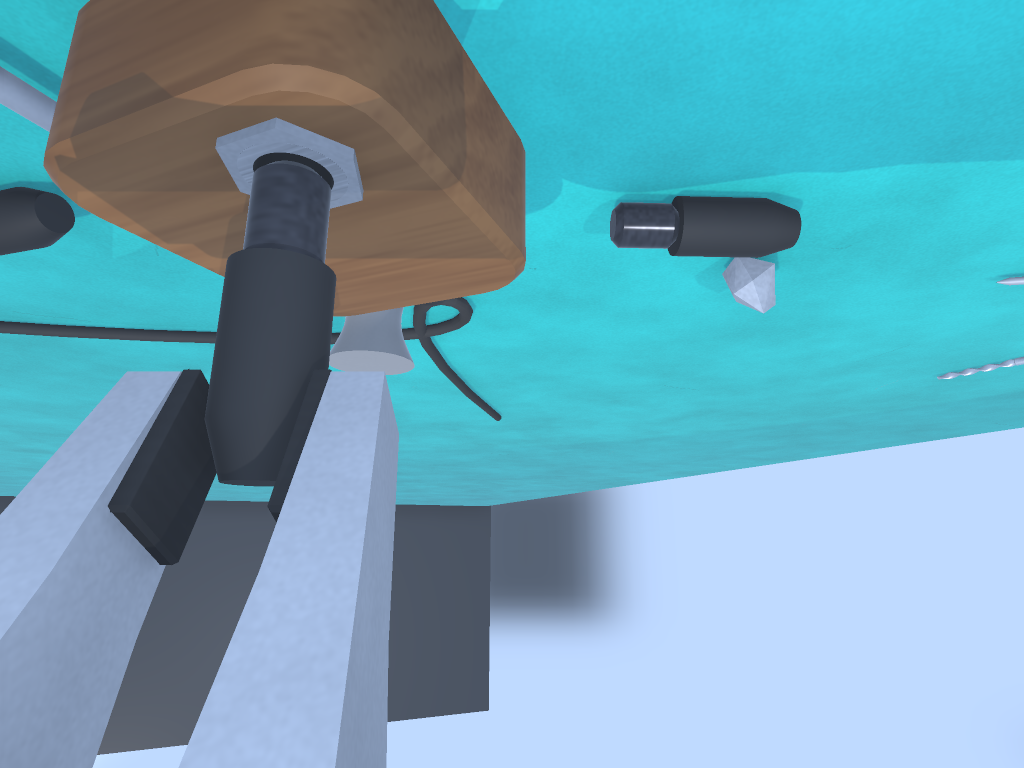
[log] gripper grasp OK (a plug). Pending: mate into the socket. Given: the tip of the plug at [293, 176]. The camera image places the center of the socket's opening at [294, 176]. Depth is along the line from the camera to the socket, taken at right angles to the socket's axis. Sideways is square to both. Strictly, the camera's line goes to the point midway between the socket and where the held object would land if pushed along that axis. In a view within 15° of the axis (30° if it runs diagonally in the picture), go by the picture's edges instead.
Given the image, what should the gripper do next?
It's lined up and straight, so slide it straight in.

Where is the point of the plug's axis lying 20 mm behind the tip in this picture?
[278, 316]

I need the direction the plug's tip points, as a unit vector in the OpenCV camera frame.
[0.00, -0.97, 0.26]

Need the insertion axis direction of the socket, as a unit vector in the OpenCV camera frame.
[0.00, -0.97, 0.26]

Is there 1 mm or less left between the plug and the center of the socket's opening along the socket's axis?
yes

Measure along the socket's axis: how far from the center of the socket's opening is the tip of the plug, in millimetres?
0.2 mm

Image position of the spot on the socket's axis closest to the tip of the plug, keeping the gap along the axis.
[294, 177]

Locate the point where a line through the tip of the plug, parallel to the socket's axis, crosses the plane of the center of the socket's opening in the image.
[294, 175]
